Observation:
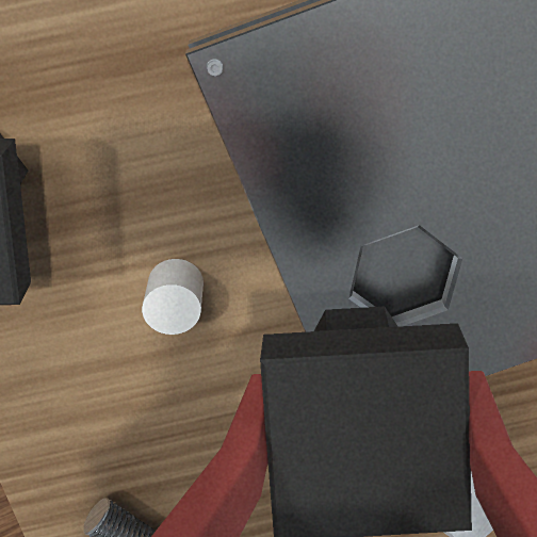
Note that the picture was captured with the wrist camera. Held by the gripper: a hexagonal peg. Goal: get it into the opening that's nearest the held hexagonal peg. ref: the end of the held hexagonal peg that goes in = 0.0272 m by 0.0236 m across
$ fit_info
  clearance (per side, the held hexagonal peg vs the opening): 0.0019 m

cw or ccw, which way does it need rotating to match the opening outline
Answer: ccw

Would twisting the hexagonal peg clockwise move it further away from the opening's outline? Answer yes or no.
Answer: Yes

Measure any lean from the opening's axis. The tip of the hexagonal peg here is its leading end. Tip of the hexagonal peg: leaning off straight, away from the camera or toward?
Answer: Away

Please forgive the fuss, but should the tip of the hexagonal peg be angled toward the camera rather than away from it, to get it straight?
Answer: Yes

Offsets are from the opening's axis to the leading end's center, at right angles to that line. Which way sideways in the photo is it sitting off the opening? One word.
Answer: left

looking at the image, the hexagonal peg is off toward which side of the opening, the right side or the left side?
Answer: the left side

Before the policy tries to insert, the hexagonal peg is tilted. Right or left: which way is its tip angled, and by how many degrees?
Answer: Right, 2 degrees

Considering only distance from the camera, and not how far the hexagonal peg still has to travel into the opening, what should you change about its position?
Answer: Move it farther from the camera
